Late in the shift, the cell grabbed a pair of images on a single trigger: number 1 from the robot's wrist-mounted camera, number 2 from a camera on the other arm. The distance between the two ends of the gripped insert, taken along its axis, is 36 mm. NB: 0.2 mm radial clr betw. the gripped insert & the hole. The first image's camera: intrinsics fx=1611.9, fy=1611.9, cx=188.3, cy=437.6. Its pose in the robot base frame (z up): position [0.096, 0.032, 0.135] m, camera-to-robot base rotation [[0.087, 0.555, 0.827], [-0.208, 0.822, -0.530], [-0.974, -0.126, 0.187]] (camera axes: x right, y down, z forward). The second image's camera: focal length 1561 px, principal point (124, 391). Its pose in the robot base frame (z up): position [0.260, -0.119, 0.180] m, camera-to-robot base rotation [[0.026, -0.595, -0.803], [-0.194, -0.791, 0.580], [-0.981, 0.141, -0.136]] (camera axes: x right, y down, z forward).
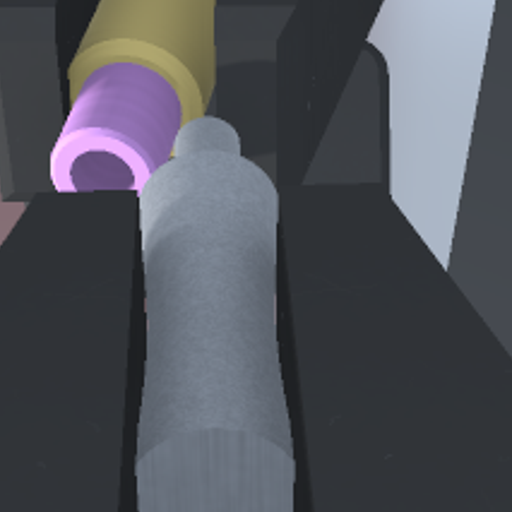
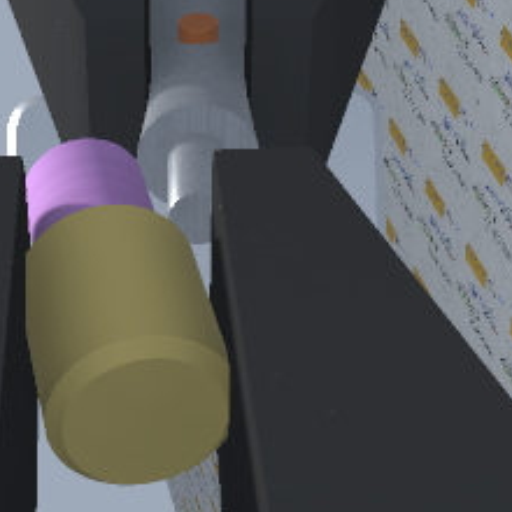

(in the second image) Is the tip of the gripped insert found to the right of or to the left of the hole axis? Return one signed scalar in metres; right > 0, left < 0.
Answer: 0.0070
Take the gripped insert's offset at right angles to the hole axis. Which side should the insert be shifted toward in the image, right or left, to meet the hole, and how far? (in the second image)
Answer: Left, 7.0 mm
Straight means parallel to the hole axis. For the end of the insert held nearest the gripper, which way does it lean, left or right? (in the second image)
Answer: right
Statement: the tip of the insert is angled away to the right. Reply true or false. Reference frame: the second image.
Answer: false
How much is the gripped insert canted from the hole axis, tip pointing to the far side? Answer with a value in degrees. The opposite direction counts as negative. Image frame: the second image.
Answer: -5
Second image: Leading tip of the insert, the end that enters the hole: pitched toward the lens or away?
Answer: Toward the lens
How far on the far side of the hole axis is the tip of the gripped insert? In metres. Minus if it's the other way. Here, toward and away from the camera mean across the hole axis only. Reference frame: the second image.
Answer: 0.0076
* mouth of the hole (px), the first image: (102, 178)
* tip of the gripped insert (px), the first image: (207, 144)
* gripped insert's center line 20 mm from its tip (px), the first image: (211, 317)
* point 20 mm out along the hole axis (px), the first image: (32, 352)
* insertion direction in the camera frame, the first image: [0.19, -0.69, 0.70]
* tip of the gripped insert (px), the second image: (198, 219)
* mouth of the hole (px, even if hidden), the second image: (82, 188)
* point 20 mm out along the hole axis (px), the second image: (44, 45)
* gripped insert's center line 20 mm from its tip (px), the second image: (197, 87)
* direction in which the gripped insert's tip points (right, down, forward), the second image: [-0.03, 0.63, -0.78]
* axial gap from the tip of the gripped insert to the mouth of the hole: 0.0028 m
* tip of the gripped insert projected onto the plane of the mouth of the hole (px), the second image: (206, 241)
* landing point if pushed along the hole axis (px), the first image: (214, 121)
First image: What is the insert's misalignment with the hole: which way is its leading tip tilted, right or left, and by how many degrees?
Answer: Left, 10 degrees
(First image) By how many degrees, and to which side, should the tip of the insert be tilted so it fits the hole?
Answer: 10° to the right
